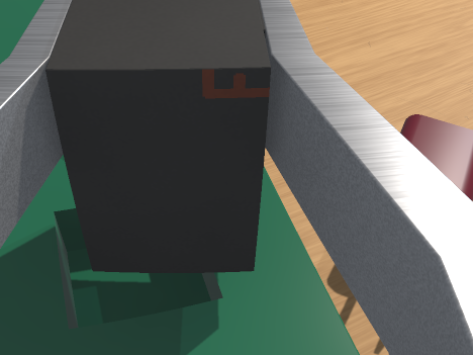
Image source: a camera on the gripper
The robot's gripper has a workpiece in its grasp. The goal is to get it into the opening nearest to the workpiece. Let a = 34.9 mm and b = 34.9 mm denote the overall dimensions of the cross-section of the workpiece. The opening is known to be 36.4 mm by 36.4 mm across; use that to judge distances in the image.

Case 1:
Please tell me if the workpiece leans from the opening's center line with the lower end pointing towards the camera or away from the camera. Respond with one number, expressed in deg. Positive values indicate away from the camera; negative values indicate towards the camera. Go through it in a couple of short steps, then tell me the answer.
Lower end at [174, 213]
50 mm back along its center line: [163, 35]
If it were straight, that would be at [161, 40]
The difference has a component of 5.4 px away from the camera
At about 3.11 px/mm, that's 5.4 / 3.11 = 1.7 mm
Its top leans asin(1.7 / 50) = 2° that way, so its lower end points towards the camera
So: -2
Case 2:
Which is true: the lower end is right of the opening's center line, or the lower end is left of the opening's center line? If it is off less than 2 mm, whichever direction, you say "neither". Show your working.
Lower end at [174, 213], opening at [131, 254]
Gap along the axis ≈ 12.1 mm
Pushed straight in, it lands at [176, 241]
Its miss has a component of 46.7 px right
Scale that way ≈ 3.99 px/mm
Offset = 46.7 / 3.99 = 11.7 mm
So: Right
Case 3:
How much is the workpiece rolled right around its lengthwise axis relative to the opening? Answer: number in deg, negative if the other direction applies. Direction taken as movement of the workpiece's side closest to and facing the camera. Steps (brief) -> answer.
Across its lower end, its midline runs from [101, 212] to [248, 211]
Matched to the opening, that would run from [101, 226] to [244, 198]
So it's rolled about 15° left
So: -15
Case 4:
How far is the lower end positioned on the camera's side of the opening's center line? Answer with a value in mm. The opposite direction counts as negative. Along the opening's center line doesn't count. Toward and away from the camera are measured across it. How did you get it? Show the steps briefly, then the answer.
Lower end at [174, 213], opening at [131, 254]
Gap along the axis ≈ 12.1 mm
Pushed straight in, it lands at [176, 241]
Its miss has a component of 6.8 px away from the camera
Scale that way ≈ 3.2 px/mm
Offset = 6.8 / 3.2 = 2.1 mm
So: -2.1
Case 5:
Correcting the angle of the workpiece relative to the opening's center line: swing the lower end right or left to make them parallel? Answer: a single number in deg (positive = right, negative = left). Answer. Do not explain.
1
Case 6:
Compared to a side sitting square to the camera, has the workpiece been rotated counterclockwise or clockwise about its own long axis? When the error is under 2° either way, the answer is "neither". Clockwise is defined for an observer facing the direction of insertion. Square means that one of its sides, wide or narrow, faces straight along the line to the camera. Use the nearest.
Clockwise
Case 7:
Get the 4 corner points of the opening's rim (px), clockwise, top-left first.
[53, 211], [184, 187], [223, 297], [68, 329]
